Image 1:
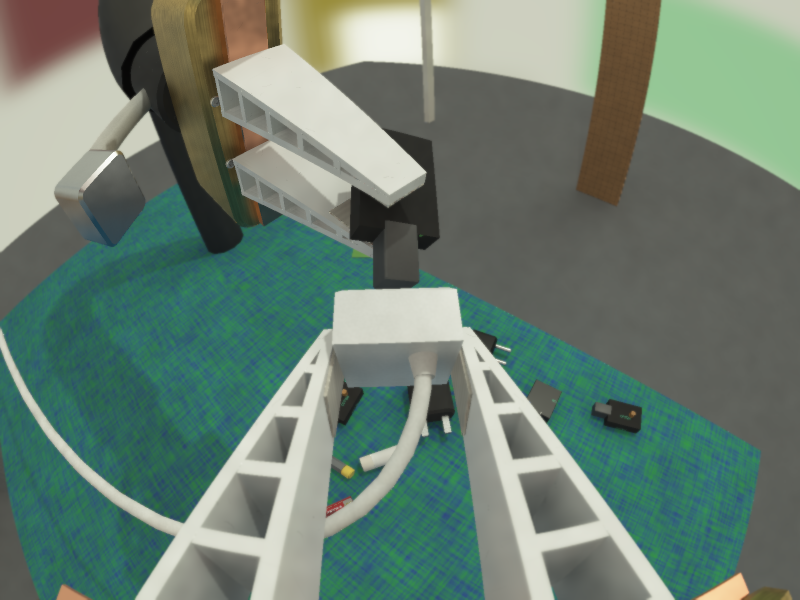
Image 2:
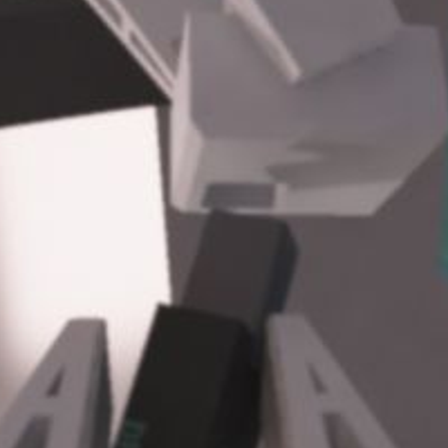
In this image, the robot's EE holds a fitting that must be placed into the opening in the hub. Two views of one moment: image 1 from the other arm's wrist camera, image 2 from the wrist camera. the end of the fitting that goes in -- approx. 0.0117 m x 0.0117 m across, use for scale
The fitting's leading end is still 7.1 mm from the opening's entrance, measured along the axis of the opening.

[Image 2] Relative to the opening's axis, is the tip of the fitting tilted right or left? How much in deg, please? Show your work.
Tip at (255, 229)
30 mm back along its center line: (196, 434)
If it were straight, that would be at (262, 442)
The difference has a component of 65.0 px left
At about 7.44 px/mm, that's 65.0 / 7.44 = 8.7 mm
Its rear end leans asin(8.7 / 30) = 17° that way, so its tip points right
Answer: Right, 17°

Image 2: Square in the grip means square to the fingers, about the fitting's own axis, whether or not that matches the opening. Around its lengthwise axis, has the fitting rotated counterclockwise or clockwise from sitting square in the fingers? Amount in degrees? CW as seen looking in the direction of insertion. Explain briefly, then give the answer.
Across its tip, its midline runs from (219, 222) to (293, 235)
Square in the fingers, that would run from (218, 218) to (293, 239)
So it's rolled about 17° counterclockwise
Answer: Counterclockwise, 17°

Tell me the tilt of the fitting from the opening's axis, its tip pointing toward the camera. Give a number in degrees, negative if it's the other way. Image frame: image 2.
-2

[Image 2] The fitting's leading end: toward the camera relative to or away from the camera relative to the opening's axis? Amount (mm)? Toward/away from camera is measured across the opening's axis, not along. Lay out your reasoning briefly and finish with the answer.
Image 2: tip at (255, 229), opening at (243, 196)
Image 1: tip at (395, 285), opening at (418, 303)
Let g be the gap along the axis, d the offset away from image 2's camera, and s the offset to the right in image 2
s ≈ 1.7 mm
In image 2 it looks 4.7 mm out along the axis: 0.95 g + 0.32 d = 4.7
In image 1 it looks -6.7 mm across the axis (right is positive): 0.96 d - 0.27 s = -6.7
Solving: g = 7.1 mm, d = -6.5 mm
Answer: Toward, 6.5 mm

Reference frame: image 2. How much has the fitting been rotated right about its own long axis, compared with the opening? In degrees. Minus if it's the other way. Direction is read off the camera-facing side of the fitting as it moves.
-22

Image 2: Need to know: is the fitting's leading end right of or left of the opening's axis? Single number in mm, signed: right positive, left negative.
1.7

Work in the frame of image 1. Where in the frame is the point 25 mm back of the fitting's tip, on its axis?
(394, 215)

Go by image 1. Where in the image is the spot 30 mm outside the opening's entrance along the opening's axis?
(412, 230)

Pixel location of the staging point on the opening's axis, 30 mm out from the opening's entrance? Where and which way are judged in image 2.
(248, 394)

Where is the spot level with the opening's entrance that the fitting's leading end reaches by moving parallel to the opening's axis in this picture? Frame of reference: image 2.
(253, 181)

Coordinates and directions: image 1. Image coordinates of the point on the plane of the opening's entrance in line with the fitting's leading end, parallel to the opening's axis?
(396, 305)
